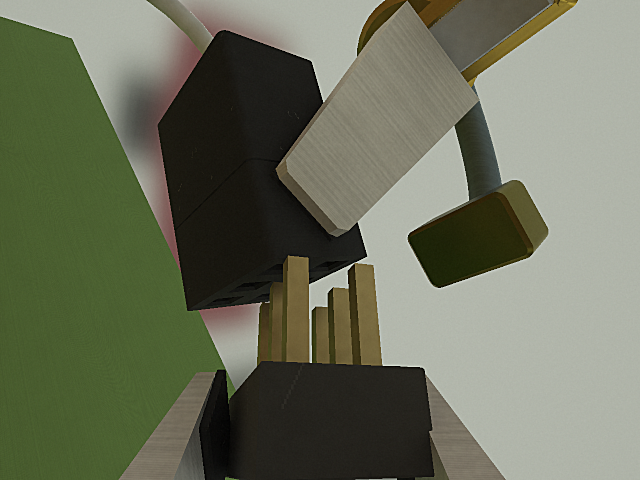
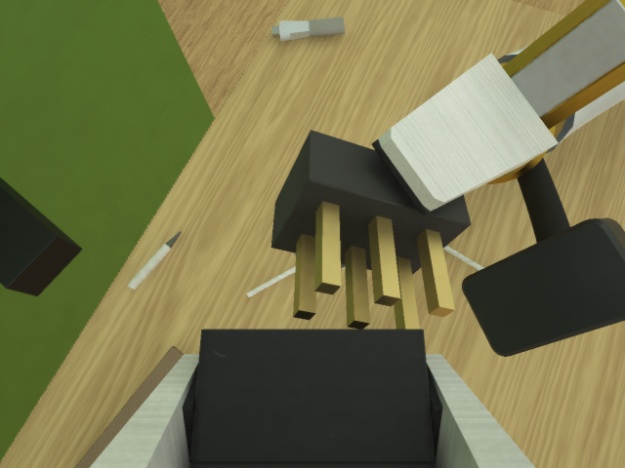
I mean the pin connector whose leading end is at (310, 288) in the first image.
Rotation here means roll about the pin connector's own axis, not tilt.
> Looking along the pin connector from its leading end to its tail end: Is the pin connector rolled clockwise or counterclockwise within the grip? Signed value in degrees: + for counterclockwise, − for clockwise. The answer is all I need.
+16
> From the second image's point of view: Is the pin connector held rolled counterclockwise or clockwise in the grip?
Counterclockwise
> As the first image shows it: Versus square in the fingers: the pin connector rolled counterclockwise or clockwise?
Clockwise
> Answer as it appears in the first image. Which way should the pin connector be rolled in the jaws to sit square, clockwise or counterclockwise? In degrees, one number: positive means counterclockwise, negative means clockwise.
+16
